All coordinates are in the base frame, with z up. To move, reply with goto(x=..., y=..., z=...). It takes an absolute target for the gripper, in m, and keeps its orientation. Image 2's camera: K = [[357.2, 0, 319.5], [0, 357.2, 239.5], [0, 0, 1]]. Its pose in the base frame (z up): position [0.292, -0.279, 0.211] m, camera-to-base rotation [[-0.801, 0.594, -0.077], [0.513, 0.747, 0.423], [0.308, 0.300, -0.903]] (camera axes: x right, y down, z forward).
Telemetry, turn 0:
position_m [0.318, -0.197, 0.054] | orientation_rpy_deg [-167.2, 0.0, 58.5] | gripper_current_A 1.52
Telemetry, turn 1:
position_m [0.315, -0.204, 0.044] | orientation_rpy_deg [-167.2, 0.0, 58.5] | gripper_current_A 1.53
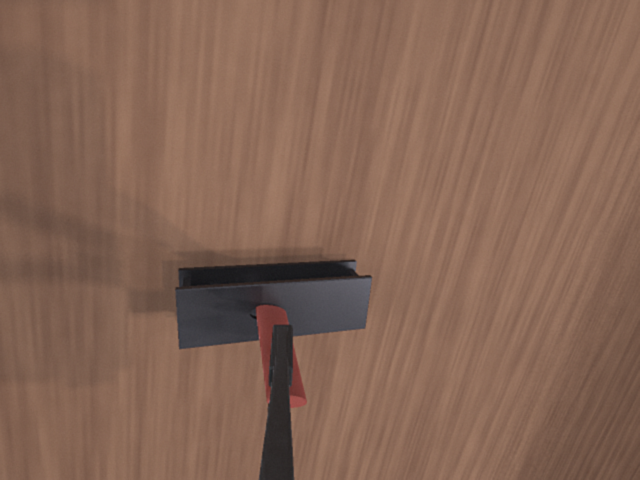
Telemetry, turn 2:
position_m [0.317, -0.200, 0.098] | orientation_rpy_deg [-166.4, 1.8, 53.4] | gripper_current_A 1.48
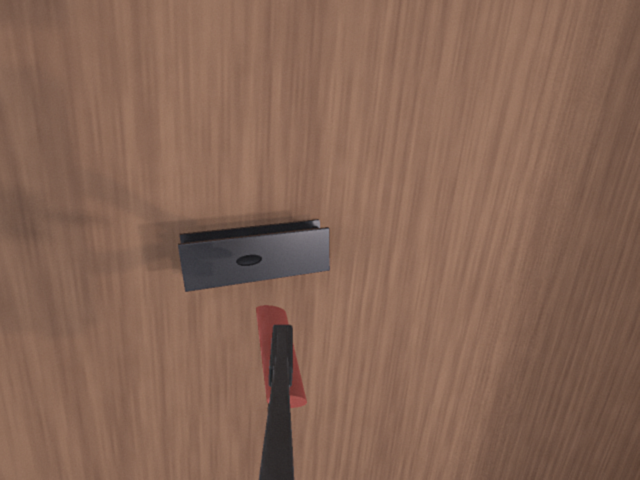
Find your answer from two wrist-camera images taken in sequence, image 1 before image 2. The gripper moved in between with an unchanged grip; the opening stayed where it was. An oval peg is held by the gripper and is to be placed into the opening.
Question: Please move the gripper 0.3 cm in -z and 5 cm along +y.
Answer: goto(x=0.317, y=-0.150, z=0.095)
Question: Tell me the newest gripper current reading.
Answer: 1.48 A
